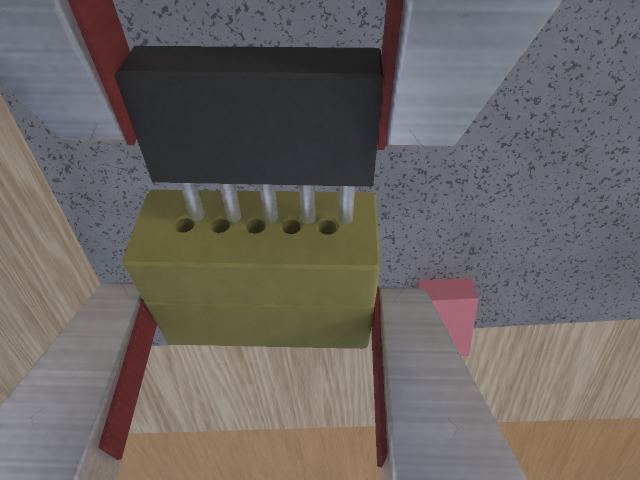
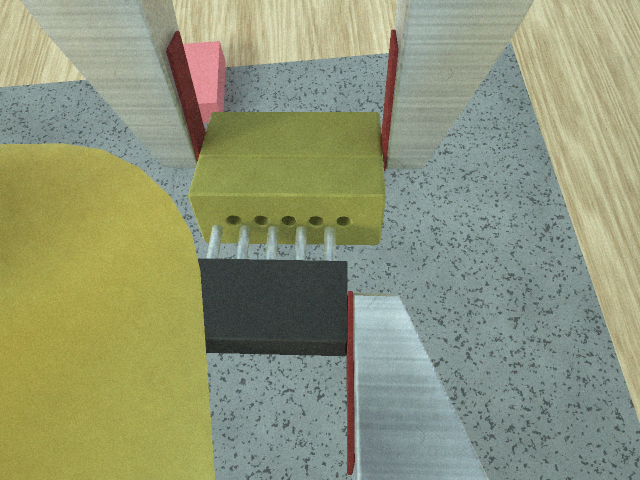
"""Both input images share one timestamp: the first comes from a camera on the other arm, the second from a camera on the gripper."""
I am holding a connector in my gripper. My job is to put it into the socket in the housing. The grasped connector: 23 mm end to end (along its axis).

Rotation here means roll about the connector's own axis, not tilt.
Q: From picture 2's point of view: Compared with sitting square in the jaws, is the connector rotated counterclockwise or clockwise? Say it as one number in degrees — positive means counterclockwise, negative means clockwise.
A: 0
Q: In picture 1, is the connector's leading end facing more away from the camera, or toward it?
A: away
